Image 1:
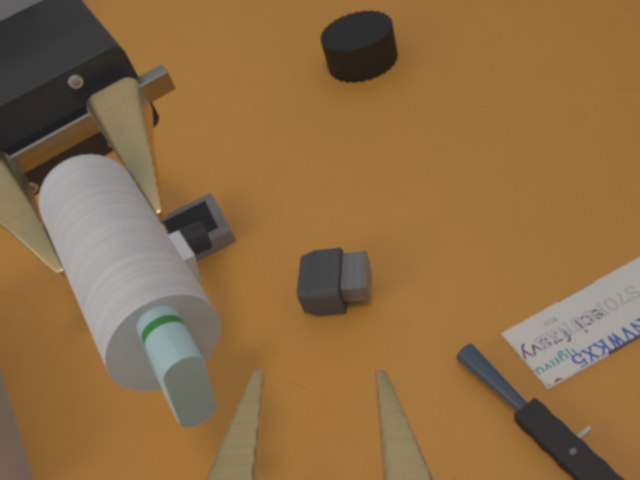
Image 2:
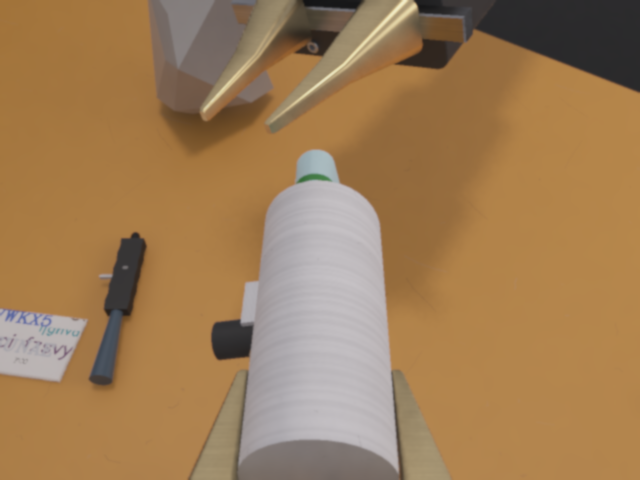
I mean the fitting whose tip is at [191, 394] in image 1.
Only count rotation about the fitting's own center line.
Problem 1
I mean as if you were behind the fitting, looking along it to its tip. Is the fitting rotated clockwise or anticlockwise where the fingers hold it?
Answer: anticlockwise
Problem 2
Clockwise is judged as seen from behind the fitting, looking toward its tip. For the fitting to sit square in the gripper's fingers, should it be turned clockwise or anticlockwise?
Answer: clockwise
